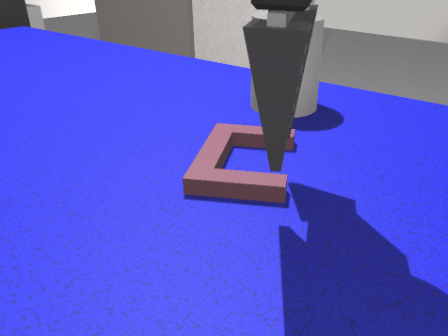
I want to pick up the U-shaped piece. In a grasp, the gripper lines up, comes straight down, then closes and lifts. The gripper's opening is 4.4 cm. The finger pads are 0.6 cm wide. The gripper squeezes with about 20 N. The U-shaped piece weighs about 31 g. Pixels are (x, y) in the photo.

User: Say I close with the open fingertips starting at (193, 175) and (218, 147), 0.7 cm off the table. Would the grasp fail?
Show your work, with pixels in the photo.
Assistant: Way in: a finger hits the U-shaped piece at (215, 142).
Answer: Yes
